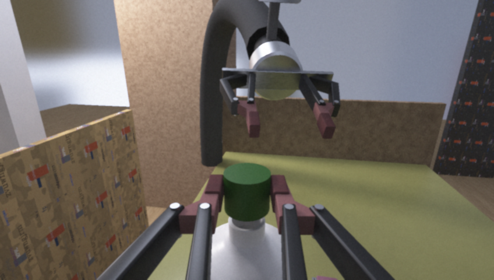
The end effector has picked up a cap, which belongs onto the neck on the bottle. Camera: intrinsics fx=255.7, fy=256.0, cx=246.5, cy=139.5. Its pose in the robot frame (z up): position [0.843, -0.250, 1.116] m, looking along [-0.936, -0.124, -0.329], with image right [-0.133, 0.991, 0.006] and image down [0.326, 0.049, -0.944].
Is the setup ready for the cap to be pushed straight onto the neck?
Yes. It's lined up and straight, so slide it straight on.

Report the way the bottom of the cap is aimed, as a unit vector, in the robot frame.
[0.00, 0.00, -1.00]

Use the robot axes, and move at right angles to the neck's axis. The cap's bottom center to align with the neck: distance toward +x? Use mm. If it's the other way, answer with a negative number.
-0.5

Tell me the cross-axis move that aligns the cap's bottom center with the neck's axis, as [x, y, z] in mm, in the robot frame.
[-0.5, -0.1, 0.0]

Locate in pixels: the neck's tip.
(246, 219)

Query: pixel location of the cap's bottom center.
(246, 207)

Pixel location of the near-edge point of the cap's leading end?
(246, 222)

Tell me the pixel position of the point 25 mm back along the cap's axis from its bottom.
(247, 173)

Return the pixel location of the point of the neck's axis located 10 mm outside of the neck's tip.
(246, 206)

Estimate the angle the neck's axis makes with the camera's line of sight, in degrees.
54 degrees

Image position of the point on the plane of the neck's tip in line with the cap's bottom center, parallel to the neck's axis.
(246, 219)
